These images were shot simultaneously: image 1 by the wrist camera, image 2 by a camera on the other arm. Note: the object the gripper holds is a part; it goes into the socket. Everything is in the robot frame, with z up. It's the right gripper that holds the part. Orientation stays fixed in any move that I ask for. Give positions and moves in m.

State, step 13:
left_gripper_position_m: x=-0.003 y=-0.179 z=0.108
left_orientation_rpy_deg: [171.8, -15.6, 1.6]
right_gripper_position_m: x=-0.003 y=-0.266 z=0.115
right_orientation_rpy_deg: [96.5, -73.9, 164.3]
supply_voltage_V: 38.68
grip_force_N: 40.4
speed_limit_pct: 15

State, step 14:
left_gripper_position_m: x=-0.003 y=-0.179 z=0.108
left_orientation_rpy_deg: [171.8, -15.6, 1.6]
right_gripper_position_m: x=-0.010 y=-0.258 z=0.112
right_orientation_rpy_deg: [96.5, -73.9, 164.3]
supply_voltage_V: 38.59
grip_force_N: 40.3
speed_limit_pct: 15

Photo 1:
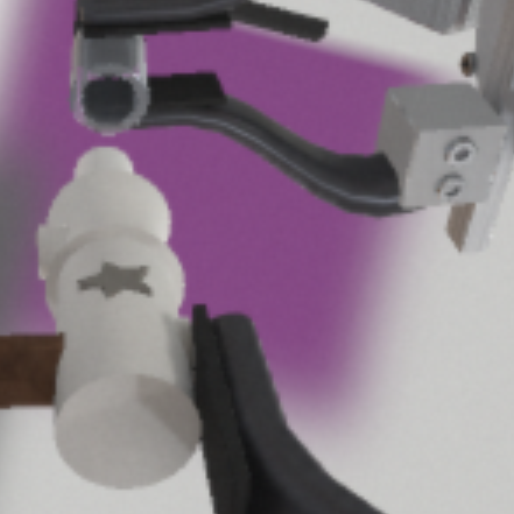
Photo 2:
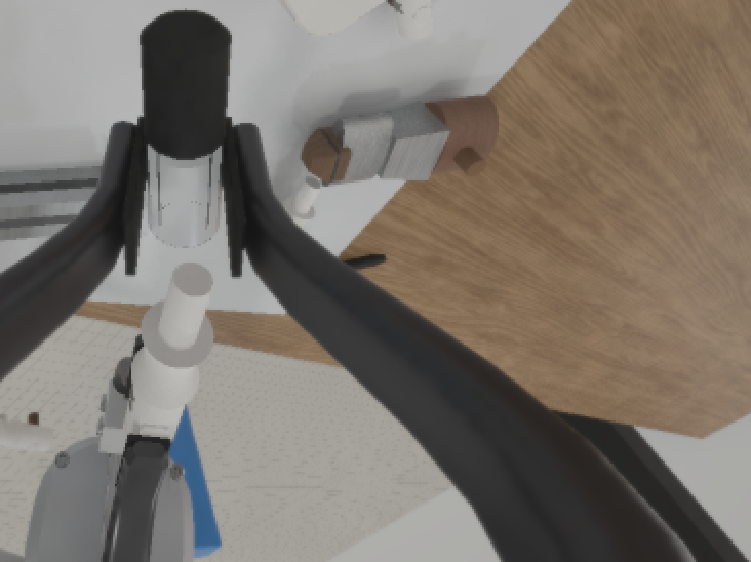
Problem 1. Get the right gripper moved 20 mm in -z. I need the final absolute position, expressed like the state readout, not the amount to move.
x=-0.010 y=-0.258 z=0.092

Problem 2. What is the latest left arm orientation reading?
[171.8, -15.6, 1.6]

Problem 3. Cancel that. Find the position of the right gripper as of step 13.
x=-0.003 y=-0.266 z=0.115
